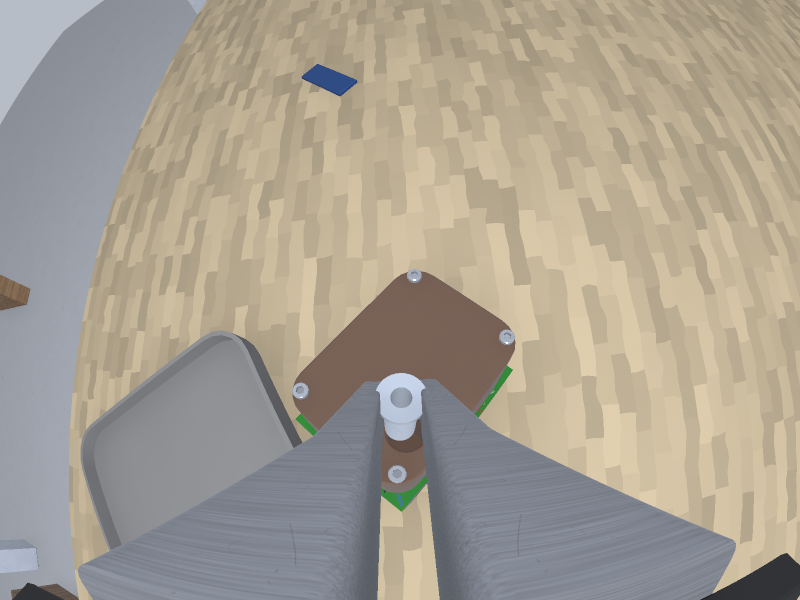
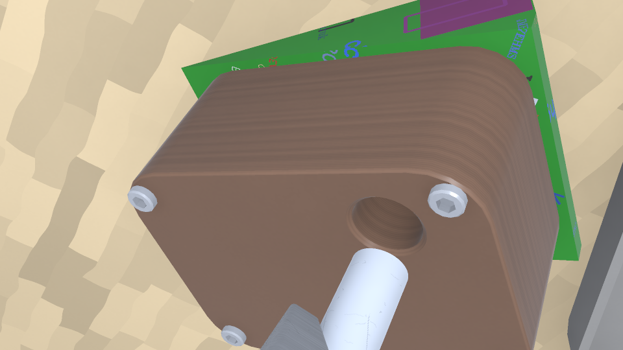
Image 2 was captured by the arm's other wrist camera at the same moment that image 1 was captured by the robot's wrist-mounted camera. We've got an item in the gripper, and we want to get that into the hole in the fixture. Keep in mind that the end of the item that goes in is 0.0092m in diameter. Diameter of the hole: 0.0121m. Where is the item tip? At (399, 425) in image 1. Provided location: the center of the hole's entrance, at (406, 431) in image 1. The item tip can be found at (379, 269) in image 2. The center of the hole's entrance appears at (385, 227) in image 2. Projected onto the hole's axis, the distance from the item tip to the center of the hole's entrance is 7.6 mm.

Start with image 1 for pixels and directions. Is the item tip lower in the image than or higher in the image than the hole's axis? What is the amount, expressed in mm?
0.1 mm higher

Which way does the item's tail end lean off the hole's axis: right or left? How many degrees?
1° right

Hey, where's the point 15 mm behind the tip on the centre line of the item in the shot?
(400, 413)

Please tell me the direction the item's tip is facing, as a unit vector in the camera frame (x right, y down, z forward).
[0.01, 0.53, 0.85]

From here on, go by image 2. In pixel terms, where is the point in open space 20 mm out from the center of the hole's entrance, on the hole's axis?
(342, 326)

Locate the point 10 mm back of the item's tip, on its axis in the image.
(357, 318)

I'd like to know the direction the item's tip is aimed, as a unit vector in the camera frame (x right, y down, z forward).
[0.39, -0.65, 0.66]

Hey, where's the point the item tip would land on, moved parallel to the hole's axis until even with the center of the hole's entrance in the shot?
(394, 234)

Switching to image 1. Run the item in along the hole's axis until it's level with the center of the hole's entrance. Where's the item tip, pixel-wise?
(400, 431)

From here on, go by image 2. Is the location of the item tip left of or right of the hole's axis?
right

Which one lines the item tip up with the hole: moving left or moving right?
left
